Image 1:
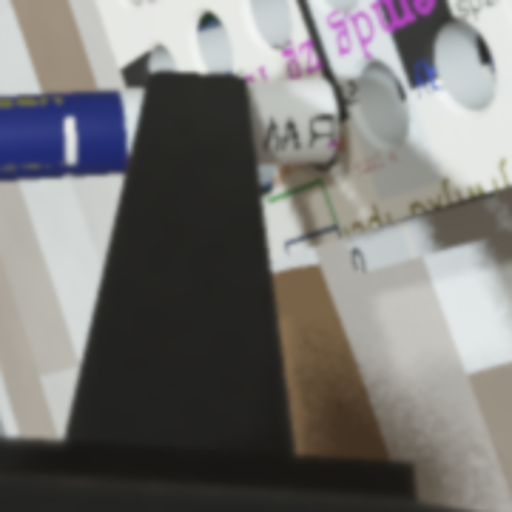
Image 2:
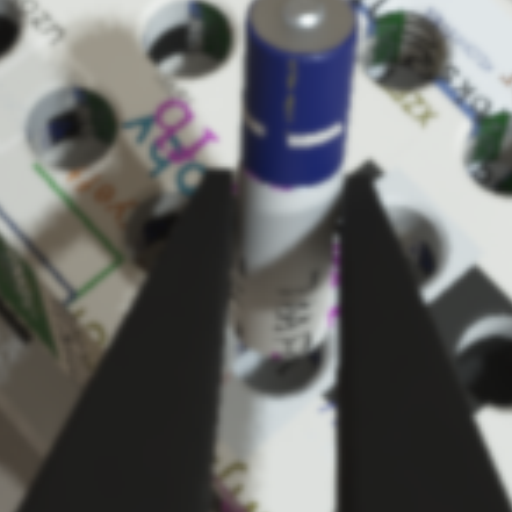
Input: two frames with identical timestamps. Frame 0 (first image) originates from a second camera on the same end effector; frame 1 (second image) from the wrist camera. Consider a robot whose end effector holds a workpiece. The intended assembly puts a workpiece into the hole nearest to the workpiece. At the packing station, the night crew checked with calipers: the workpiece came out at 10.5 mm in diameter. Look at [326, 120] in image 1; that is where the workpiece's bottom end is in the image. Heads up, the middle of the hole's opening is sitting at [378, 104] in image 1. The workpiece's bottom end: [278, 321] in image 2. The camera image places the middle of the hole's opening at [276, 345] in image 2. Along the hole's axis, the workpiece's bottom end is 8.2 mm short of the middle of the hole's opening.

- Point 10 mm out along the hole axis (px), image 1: [315, 123]
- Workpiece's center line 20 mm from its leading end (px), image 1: [171, 128]
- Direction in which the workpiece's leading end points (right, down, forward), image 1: [0.98, -0.05, 0.18]
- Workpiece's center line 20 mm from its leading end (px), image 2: [288, 196]
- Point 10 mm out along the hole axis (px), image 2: [278, 316]
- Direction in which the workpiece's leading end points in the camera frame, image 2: [-0.03, 0.67, 0.74]
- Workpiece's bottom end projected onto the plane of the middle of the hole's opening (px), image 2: [276, 345]
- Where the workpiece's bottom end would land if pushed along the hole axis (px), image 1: [378, 104]

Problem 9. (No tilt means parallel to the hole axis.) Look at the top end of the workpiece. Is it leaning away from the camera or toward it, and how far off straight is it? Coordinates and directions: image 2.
Away from the camera, 20 degrees

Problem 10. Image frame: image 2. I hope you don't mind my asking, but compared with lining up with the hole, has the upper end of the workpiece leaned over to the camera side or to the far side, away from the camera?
Far side

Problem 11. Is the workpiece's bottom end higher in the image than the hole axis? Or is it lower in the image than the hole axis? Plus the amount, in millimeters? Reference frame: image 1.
0 mm

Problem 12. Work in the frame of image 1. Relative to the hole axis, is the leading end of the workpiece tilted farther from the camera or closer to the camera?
Closer

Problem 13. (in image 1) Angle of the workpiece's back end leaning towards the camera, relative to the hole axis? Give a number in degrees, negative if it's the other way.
-15
